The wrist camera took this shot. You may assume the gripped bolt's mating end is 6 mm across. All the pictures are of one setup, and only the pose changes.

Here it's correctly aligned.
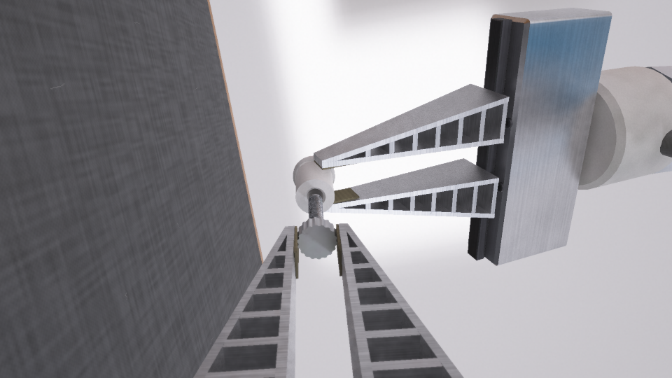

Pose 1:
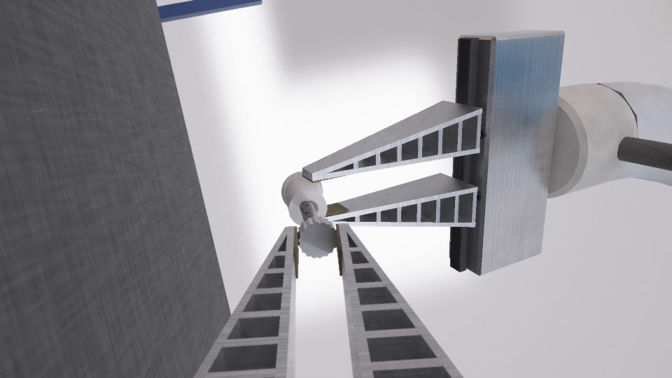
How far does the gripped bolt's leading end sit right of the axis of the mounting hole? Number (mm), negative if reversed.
-0.3
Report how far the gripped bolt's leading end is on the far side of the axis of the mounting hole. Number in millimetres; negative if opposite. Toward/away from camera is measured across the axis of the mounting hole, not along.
-2.2

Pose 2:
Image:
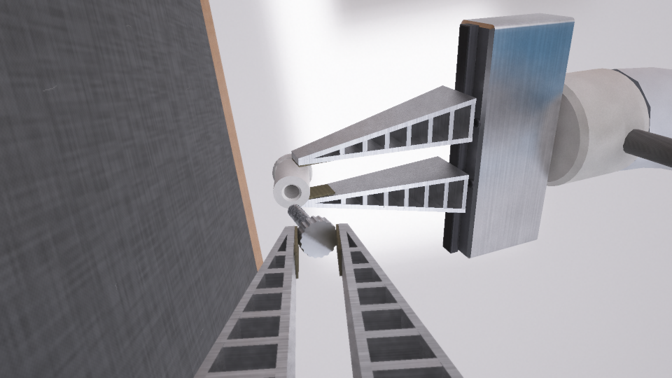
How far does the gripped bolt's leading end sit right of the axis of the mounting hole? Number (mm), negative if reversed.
1.5
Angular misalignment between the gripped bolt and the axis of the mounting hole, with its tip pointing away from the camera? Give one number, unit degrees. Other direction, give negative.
10
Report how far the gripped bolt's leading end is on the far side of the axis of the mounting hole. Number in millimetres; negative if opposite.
-0.5

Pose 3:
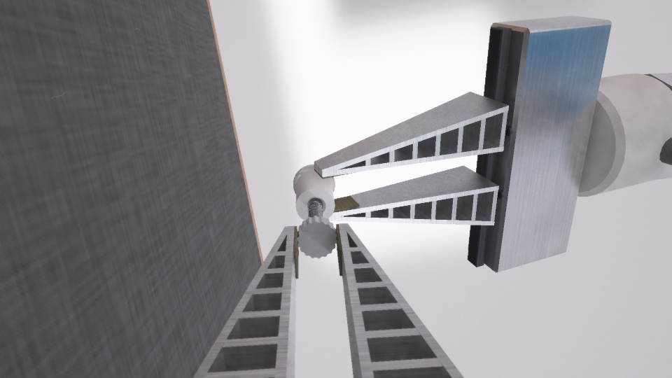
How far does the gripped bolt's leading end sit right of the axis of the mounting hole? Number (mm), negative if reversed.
-0.1
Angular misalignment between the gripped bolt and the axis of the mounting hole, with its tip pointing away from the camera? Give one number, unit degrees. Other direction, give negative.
7
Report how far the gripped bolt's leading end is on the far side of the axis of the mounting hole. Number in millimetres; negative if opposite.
-0.3

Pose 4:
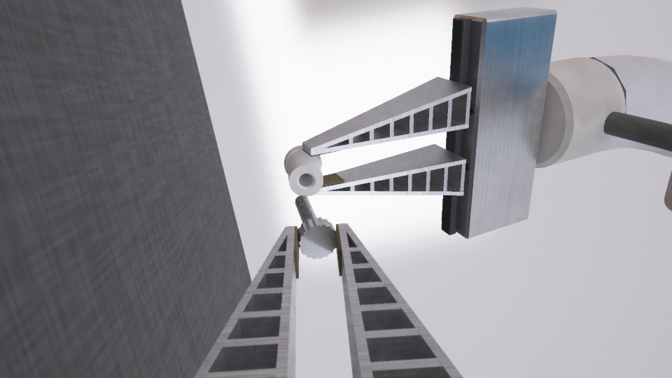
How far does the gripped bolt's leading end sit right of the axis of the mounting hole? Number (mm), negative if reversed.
-3.5
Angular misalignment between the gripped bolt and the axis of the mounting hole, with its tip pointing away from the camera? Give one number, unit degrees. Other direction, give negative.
-1
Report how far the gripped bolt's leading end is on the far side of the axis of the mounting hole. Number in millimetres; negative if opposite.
-5.3
